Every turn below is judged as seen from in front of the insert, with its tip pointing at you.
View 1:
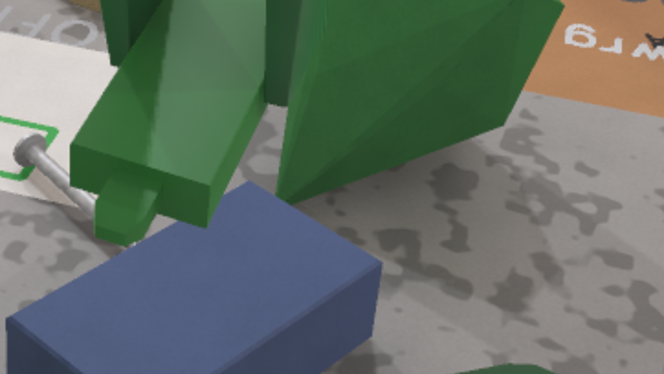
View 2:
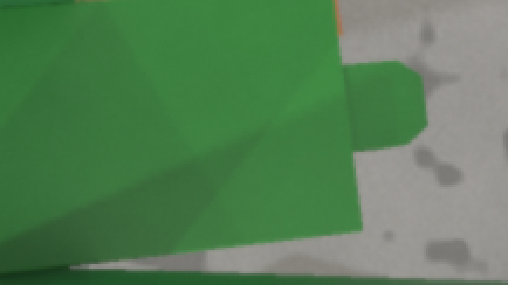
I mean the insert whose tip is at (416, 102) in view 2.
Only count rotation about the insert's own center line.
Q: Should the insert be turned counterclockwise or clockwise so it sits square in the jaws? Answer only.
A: Counterclockwise

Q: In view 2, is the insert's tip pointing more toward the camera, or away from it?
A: Away
